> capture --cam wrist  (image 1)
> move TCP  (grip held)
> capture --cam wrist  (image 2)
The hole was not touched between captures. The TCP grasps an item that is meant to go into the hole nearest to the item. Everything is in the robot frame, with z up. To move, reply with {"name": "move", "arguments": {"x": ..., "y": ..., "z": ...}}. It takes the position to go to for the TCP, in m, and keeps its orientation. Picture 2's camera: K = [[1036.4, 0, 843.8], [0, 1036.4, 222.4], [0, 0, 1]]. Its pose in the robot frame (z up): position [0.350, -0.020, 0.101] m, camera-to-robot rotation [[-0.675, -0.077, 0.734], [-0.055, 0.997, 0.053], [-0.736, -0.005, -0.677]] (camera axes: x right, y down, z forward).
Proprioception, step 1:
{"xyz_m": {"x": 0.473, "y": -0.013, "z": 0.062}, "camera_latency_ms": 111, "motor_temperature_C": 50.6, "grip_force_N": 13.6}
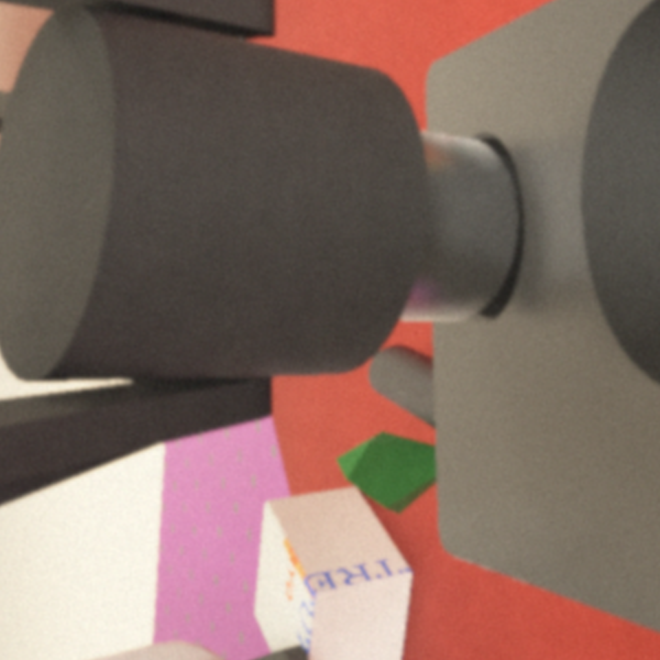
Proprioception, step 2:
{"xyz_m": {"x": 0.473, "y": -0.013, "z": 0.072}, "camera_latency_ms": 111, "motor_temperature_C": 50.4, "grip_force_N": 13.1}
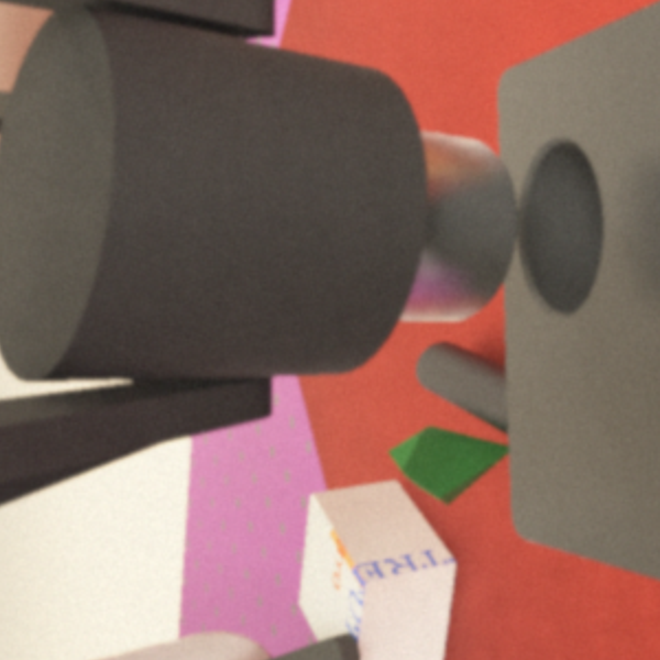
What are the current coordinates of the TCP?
{"x": 0.473, "y": -0.013, "z": 0.072}

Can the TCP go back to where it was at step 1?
{"name": "move", "arguments": {"x": 0.473, "y": -0.013, "z": 0.062}}
